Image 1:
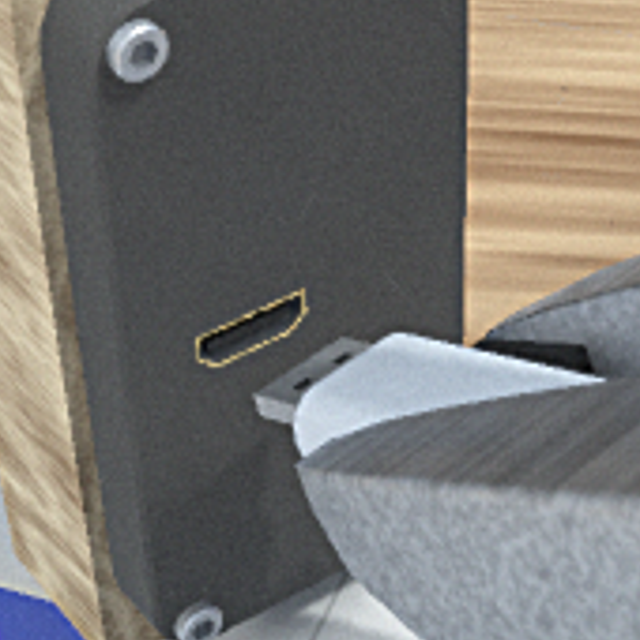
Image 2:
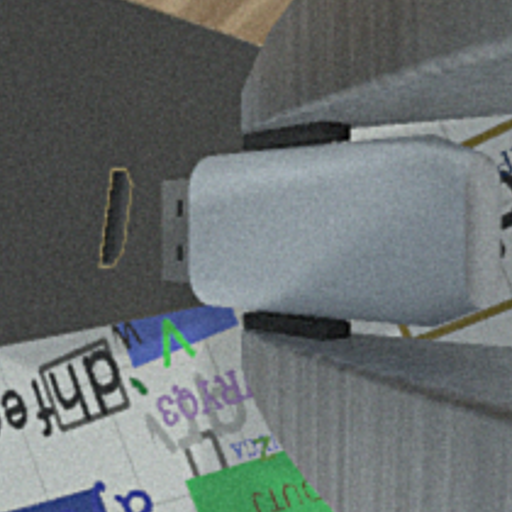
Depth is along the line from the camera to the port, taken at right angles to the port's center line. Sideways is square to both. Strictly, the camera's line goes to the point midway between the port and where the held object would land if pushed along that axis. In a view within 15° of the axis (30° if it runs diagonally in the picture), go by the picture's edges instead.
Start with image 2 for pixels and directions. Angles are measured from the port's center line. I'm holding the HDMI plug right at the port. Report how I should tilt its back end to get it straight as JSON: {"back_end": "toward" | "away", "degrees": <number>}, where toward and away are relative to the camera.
{"back_end": "away", "degrees": 20}

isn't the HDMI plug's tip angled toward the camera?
no

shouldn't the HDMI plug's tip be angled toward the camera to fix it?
yes

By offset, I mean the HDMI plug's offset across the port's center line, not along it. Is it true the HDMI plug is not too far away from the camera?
No

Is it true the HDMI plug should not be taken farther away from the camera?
Yes

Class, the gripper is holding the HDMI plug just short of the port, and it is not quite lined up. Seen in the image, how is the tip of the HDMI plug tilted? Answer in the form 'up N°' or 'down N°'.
down 8°

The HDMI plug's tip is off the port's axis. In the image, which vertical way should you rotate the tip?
Up
